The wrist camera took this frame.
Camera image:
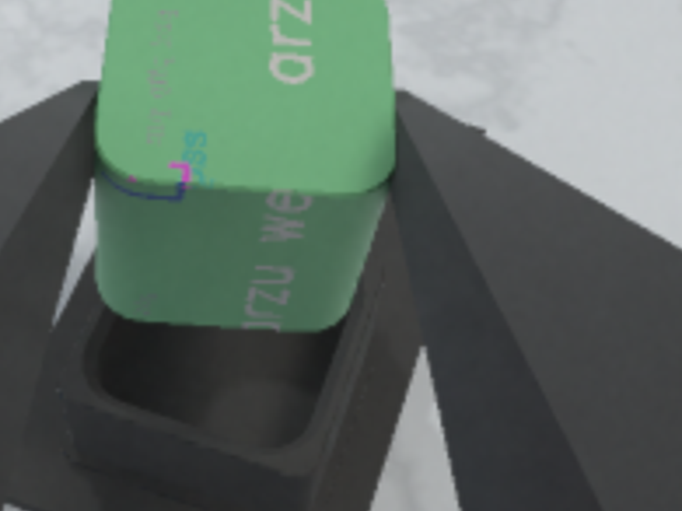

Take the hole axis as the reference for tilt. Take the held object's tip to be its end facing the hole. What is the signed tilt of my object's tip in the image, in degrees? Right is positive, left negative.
-4°
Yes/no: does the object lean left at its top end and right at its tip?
no
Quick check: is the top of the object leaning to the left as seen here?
No.
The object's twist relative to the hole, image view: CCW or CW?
CCW
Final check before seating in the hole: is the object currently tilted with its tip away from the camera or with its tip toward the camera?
It is tilted with its tip 3° away from the camera.
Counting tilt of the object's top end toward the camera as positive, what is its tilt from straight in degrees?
3°
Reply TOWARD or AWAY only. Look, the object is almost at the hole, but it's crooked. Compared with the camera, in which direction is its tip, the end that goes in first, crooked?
AWAY
